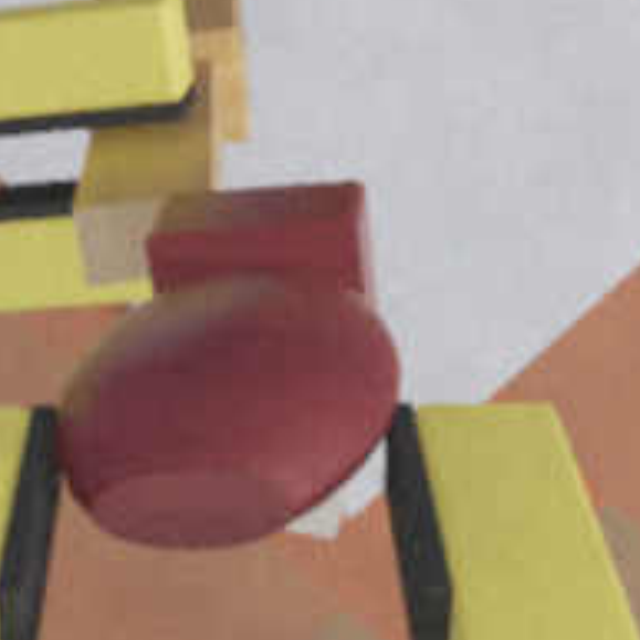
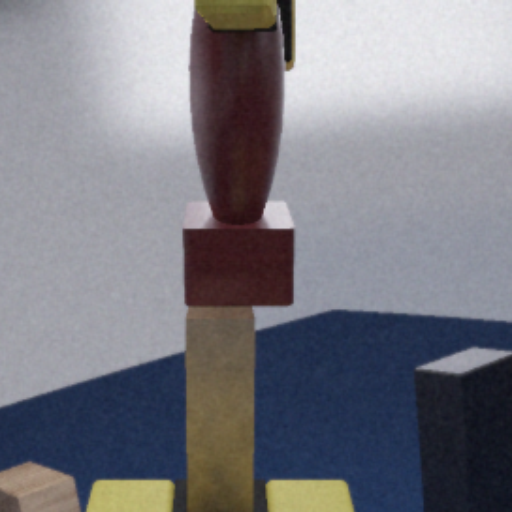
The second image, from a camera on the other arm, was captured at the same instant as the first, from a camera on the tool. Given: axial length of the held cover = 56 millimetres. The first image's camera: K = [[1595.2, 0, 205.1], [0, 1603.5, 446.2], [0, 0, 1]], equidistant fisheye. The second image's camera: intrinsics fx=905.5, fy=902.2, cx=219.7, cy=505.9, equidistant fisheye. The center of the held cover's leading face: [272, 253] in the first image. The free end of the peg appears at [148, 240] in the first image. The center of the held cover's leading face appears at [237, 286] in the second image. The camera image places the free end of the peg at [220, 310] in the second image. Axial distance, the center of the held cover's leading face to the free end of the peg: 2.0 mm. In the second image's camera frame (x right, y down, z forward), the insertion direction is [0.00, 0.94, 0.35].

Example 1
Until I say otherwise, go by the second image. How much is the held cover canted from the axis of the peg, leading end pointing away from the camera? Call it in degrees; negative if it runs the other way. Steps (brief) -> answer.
If it were straight, the held cover would be seen about 83° from end-on
It's seen about 74° from end-on
Its rear end leans 83 - 74 = 9° closer to the camera, so its leading end points farther from the camera
=> +9
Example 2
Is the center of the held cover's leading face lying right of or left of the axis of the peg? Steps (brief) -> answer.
Leading end at [237, 286], peg at [220, 310]
Gap along the axis ≈ 2.0 mm
Pushed straight on, it lands at [237, 298]
Its miss has a component of 17.5 px right
Scale that way ≈ 6.28 px/mm
Offset = 17.5 / 6.28 = 2.8 mm
=> Right
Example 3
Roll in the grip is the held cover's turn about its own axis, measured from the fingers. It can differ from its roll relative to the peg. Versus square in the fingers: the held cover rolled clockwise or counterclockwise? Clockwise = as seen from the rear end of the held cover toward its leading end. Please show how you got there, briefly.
Across its leading end, its midline runs from [186, 287] to [288, 286]
Square in the fingers, that would run from [187, 285] to [288, 288]
So it's rolled about 7° counterclockwise
=> Counterclockwise
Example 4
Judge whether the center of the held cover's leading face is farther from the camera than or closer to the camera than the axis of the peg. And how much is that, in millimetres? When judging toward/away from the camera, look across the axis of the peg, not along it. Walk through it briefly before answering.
The second image: leading end at [237, 286], peg at [220, 310]
The first image: leading end at [272, 253], peg at [148, 240]
Let g be the gap along the axis, d the offset away from the second image's camera, and s the offset to the right in the second image
s ≈ 2.8 mm
In the second image it looks 4.0 mm out along the axis: 0.99 g + 0.14 d = 4.0
In the first image it looks 14.5 mm across the axis (right is positive): 0.97 d + 0.24 s = 14.5
Solving: g = 2.0 mm, d = 14.3 mm
=> Farther, 14.3 mm
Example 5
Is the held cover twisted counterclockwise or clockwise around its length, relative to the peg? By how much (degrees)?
0 degrees
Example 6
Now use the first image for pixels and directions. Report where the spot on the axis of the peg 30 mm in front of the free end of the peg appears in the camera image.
[136, 352]
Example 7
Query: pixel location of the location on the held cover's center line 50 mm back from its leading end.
[203, 473]
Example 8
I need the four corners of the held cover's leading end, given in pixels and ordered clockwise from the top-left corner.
[163, 193], [365, 178], [379, 314], [184, 325]
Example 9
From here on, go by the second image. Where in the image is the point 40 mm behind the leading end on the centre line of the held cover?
[236, 46]
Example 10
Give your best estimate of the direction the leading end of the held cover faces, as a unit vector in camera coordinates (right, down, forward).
[0.01, 0.87, 0.49]
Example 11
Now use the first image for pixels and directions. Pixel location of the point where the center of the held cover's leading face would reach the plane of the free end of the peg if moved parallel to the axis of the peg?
[271, 247]
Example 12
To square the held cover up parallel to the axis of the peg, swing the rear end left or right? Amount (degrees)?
Right, 9 degrees
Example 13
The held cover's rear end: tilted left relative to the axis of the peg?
Yes
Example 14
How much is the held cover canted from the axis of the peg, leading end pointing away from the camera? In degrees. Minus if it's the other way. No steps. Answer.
-1
